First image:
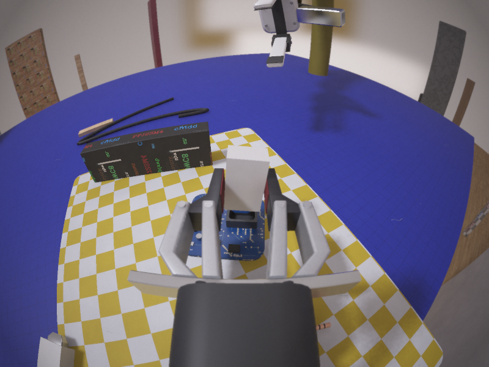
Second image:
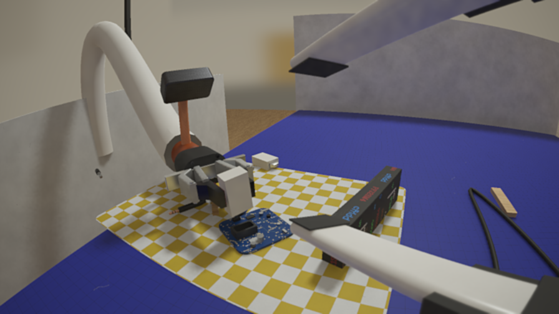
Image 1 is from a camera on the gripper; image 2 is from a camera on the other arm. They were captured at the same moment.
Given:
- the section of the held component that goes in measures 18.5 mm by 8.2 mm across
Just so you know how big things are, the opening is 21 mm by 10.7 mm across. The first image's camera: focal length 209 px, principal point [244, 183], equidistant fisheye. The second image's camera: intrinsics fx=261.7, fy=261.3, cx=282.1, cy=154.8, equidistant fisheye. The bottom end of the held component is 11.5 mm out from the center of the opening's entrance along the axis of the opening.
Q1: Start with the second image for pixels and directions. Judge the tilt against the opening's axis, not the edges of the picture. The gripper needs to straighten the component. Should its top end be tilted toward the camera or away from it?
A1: away
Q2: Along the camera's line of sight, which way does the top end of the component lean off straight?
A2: Toward the camera
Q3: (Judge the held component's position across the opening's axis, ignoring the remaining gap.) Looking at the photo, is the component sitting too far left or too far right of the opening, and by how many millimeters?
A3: Too far left, 2 mm
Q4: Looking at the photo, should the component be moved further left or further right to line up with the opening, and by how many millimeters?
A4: Further right, 2 mm
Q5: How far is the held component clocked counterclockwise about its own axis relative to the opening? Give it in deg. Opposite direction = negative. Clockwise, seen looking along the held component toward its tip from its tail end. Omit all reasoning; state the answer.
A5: 3
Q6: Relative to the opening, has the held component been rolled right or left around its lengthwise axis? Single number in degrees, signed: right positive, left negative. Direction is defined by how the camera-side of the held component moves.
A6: 3
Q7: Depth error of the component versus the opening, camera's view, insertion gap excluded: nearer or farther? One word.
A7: farther
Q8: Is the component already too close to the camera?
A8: No
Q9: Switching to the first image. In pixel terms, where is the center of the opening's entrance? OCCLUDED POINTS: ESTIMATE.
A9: [242, 214]
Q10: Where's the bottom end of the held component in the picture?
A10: [240, 210]
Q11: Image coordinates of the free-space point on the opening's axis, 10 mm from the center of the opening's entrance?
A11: [241, 206]
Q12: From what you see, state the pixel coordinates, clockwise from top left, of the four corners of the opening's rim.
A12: [229, 208], [255, 209], [254, 220], [228, 218]
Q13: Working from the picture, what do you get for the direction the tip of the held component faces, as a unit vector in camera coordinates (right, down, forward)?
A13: [-0.10, 0.78, 0.62]
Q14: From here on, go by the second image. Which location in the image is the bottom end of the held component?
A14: [240, 214]
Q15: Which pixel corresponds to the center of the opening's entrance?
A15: [243, 226]
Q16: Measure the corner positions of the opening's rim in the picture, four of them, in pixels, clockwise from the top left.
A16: [232, 227], [249, 220], [254, 225], [237, 232]
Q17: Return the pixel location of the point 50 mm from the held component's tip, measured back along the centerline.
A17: [232, 173]
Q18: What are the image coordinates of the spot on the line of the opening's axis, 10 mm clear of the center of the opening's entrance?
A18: [242, 218]
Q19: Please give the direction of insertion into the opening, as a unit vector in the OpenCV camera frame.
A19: [0.03, 0.94, 0.34]
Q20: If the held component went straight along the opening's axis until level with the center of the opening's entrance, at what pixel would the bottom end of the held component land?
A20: [241, 223]
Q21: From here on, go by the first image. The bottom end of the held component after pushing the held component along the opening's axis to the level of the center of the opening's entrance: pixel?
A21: [241, 219]
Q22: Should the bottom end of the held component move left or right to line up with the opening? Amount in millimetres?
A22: Right, 1 mm
